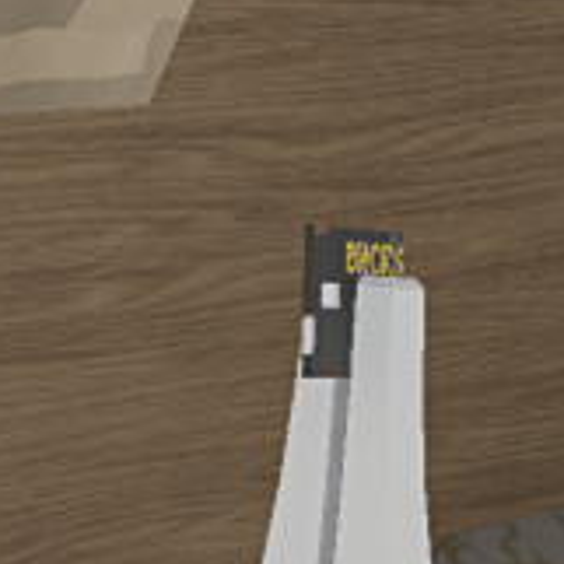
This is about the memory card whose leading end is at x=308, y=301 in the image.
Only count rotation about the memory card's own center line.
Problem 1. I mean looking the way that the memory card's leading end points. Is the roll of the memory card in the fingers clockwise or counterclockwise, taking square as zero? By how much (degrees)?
3 deg clockwise

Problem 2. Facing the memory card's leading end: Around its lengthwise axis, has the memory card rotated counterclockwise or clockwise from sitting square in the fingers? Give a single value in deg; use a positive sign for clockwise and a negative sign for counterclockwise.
-3
